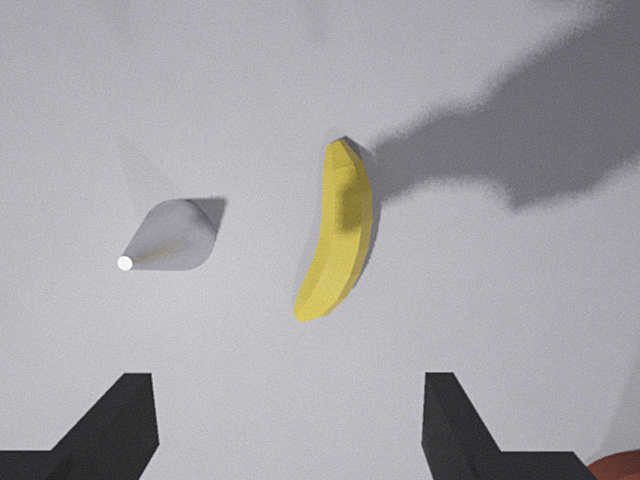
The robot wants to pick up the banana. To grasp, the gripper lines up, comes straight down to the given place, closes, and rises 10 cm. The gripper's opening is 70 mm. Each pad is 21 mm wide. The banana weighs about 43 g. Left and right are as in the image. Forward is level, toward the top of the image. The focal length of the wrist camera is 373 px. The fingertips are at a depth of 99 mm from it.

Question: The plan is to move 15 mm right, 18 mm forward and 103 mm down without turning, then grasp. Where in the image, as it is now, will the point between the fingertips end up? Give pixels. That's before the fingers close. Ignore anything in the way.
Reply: (335, 248)

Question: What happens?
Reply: The fingers miss it, and close on air.
